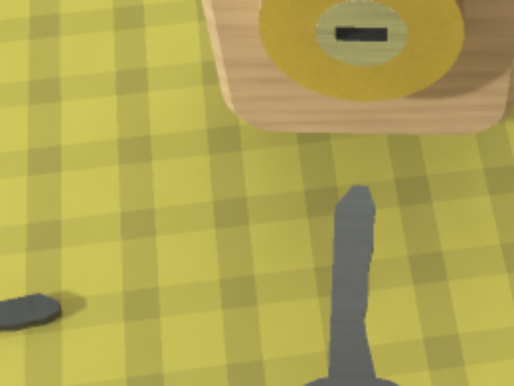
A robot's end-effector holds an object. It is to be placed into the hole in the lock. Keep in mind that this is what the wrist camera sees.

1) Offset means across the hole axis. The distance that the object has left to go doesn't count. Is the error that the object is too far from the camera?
Yes

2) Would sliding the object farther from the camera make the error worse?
Yes

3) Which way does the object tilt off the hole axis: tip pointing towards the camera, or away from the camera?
Towards

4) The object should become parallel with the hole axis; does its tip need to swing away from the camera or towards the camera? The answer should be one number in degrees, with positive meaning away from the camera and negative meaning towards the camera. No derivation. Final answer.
14
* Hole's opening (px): [361, 34]
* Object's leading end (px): [360, 188]
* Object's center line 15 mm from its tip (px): [357, 295]
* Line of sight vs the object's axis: 68°
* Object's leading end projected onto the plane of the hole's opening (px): [365, 69]
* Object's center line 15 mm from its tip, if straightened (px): [356, 285]
